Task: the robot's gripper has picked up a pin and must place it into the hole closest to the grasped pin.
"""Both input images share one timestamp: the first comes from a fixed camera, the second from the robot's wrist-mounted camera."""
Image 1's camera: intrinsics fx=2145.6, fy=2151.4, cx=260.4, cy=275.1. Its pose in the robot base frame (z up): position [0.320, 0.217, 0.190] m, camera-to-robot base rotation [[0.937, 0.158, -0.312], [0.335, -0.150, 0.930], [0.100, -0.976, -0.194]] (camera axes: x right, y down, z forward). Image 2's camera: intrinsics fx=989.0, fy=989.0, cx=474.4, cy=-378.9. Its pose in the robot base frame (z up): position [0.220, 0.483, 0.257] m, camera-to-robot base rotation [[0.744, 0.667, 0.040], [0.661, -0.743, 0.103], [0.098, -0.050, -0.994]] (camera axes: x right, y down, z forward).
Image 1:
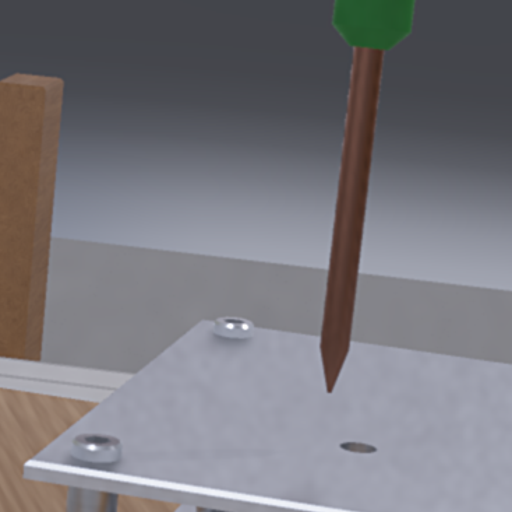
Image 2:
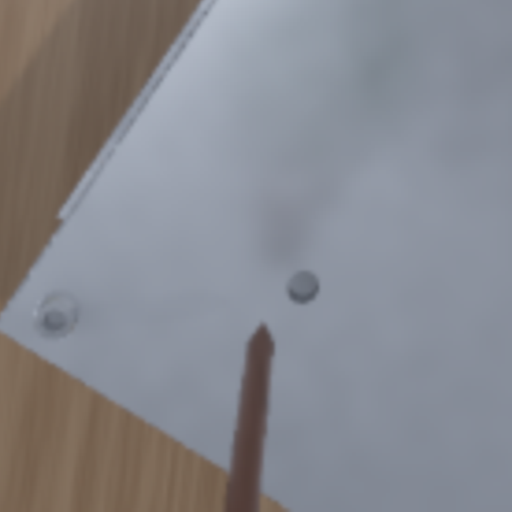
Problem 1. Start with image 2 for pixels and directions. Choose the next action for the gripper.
Swing the pin's tail end 5.1° away from the viewer, pivoting on its tip. Move the pin 4.0 mm to the right and 0.9 mm toward the viewer. Then slide it straight in.
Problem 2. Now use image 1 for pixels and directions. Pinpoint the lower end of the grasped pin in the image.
(329, 392)
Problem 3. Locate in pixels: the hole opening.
(358, 447)
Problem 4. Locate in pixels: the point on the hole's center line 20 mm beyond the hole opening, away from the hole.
(379, 256)
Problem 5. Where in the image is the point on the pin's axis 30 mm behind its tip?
(363, 96)
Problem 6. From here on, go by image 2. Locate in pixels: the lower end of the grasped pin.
(263, 323)
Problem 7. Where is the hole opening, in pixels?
(302, 287)
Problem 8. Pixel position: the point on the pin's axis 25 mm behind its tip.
(244, 479)
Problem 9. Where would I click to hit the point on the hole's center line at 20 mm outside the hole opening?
(288, 409)
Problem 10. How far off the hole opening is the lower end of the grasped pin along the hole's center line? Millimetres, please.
5.9 mm
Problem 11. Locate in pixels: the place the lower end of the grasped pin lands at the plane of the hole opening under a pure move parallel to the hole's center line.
(268, 291)
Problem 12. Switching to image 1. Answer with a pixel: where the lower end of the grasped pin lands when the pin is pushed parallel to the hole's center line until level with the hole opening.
(323, 449)
